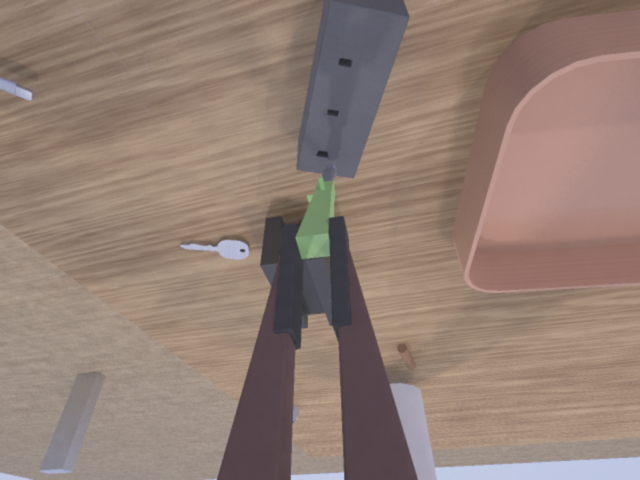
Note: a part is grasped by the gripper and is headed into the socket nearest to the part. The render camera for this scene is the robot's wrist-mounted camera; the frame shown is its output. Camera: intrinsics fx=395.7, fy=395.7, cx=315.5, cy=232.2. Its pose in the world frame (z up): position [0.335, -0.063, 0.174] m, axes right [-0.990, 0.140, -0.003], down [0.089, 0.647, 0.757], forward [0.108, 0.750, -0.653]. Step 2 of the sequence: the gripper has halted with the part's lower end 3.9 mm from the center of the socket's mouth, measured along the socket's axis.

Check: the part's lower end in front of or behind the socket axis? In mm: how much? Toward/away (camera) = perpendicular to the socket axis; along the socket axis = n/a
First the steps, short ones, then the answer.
Tip at (330, 166), socket at (322, 154)
Gap along the axis ≈ 3.9 mm
Pushed straight in, it lands at (330, 161)
Its miss has a component of 7.5 px away from the viewer
Scale that way ≈ 1.68 px/mm
Offset = 7.5 / 1.68 = 4.5 mm
So: Behind, 4.5 mm

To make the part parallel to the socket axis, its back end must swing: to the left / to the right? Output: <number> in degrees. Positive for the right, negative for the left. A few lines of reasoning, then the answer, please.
Tip at (330, 166)
50 mm back along its center line: (320, 218)
If it were straight, that would be at (333, 250)
The difference has a component of 12.5 px to the left
At about 2.66 px/mm, that's 12.5 / 2.66 = 4.7 mm
Its back end leans asin(4.7 / 50) = 5° that way, so its tip points to the right
So: 5

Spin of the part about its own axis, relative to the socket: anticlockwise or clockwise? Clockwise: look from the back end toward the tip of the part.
Anticlockwise

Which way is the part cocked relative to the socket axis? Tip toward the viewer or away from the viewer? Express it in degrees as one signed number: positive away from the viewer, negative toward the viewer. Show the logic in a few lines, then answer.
If it were straight, the part would be seen about 40° from end-on
It's seen about 23° from end-on
Its back end leans 40 - 23 = 17° toward the viewer, so its tip points away from the viewer
So: 17

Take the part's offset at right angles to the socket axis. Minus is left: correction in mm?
-3.7 mm

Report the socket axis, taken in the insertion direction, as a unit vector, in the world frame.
[0.00, 0.00, -1.00]

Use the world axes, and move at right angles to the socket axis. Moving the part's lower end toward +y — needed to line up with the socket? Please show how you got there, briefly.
Move to the right ≈ -3.7 mm, along [-0.99, 0.10, 0.00]
Move away from the viewer ≈ -4.5 mm, along [0.10, 0.99, 0.00]
y: -3.7 × 0.1 + -4.5 × 0.99 = -4.8 mm
So: No
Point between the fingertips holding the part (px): (315, 230)
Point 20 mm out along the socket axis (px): (322, 182)
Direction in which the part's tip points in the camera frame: [0.11, -0.52, 0.85]
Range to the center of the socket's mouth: 18.9 cm
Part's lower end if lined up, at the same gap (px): (322, 159)
